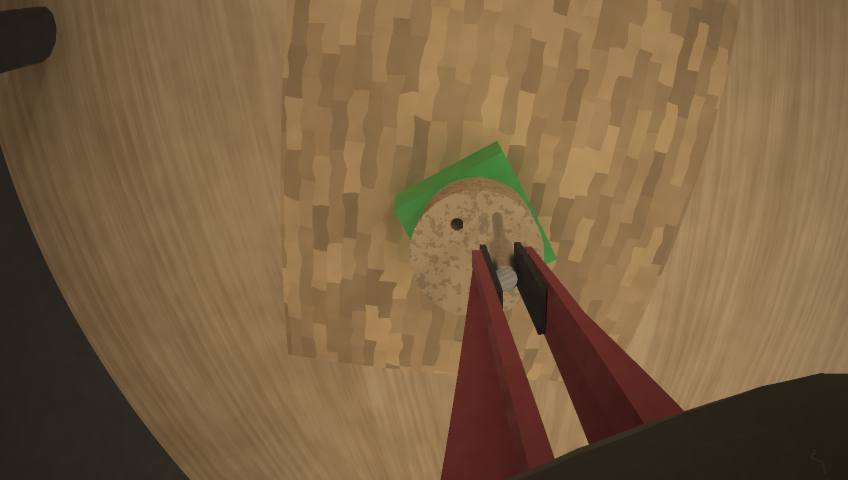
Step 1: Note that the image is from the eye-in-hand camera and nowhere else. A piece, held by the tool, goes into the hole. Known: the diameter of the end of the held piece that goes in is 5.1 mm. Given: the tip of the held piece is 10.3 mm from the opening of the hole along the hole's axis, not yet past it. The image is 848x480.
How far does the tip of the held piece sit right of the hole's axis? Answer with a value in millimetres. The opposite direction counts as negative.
+19
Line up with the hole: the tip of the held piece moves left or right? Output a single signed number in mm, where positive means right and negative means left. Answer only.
-19
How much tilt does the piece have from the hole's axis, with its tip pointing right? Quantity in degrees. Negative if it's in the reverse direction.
+1
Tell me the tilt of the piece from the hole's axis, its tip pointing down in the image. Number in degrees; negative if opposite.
-1
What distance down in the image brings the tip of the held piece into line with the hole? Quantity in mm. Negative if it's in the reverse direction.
+7
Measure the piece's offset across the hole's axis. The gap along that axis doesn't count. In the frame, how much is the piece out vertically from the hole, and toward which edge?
7 mm, toward the top edge
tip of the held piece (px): [497, 217]
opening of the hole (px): [456, 224]
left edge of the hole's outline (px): [450, 224]
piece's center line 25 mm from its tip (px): [499, 233]
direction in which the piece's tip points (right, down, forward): [0.12, -0.32, 0.94]
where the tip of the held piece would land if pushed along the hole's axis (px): [496, 211]
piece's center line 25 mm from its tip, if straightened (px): [500, 232]
